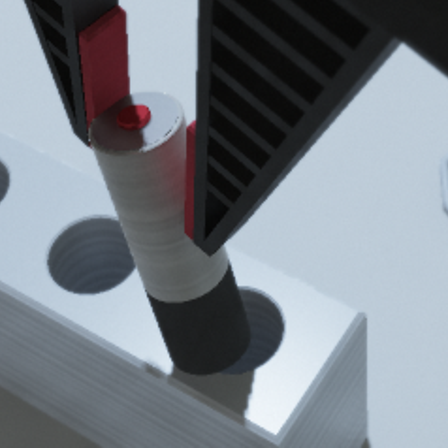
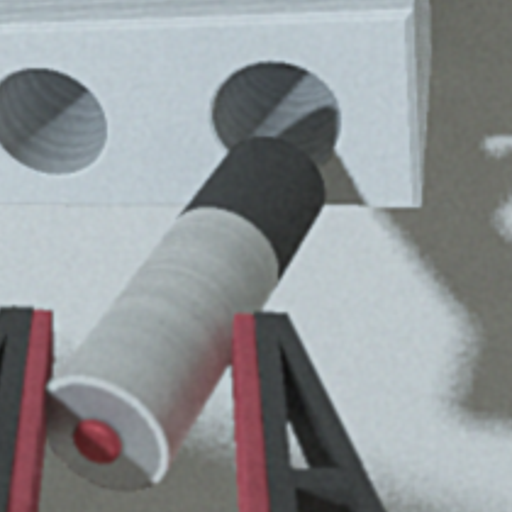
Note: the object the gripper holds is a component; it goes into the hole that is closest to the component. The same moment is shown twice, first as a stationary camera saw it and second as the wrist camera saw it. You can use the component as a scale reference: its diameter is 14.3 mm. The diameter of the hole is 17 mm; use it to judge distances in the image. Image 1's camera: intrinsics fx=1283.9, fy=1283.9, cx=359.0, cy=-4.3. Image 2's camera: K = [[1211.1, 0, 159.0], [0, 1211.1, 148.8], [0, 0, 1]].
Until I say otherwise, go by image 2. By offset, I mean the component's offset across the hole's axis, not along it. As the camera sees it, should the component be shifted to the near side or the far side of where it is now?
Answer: the near side

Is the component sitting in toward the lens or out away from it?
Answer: out

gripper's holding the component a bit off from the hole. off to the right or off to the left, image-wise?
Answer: to the right

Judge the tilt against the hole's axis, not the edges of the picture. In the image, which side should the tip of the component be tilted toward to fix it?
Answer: Left

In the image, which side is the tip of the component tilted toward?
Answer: Right
